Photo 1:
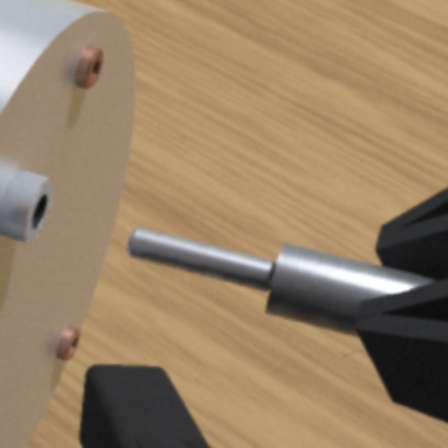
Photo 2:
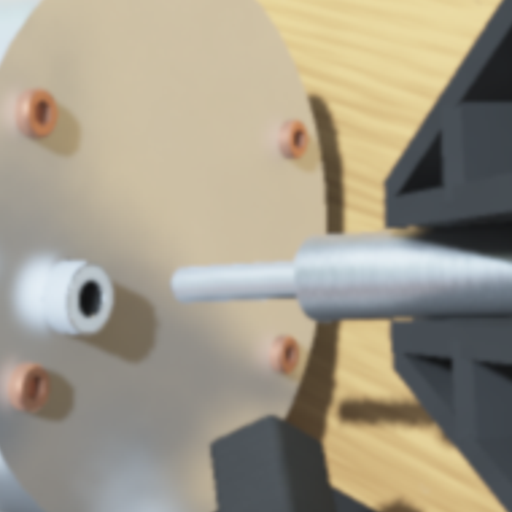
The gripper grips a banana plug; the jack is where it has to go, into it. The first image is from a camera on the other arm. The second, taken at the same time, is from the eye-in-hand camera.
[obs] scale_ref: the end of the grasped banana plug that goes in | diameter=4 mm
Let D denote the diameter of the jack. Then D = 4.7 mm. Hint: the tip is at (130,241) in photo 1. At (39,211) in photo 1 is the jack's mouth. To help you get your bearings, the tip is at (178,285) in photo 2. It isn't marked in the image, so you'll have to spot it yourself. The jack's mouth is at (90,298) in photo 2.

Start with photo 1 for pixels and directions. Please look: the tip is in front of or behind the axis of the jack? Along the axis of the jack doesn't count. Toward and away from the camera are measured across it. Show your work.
Photo 1: tip at (130,241), jack at (39,211)
Photo 2: tip at (178,285), jack at (90,298)
Let g be the gap along the axis, d the offset away from photo 1's camera, and s the offset downward in photo 1
s ≈ -0.1 mm
In photo 1 it looks 11.9 mm out along the axis: 0.96 g + 0.28 d = 11.9
In photo 2 it looks -2.5 mm across the axis (down is positive): -0.77 d + 0.64 s = -2.5
Solving: g = 11.5 mm, d = 3.2 mm
Answer: behind
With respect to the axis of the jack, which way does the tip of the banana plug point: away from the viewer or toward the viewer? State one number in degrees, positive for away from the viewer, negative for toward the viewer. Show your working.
Tip at (130,241)
20 mm back along its center line: (291,282)
If it were straight, that would be at (286,294)
The difference has a component of 1.3 px away from the viewer
At about 0.93 px/mm, that's 1.3 / 0.93 = 1.4 mm
Its rear end leans asin(1.4 / 20) = 4° that way, so its tip points toward the viewer
Answer: -4
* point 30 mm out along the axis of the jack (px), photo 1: (271,290)
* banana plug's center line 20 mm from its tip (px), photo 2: (333,277)
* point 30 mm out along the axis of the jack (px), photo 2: (310,319)
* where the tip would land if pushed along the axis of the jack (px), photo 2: (102,279)
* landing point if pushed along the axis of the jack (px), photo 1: (46,212)
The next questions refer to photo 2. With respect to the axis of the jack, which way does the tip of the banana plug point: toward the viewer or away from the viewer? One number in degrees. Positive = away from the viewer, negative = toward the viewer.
1
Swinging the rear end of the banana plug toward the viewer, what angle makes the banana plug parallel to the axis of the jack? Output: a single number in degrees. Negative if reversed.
-1
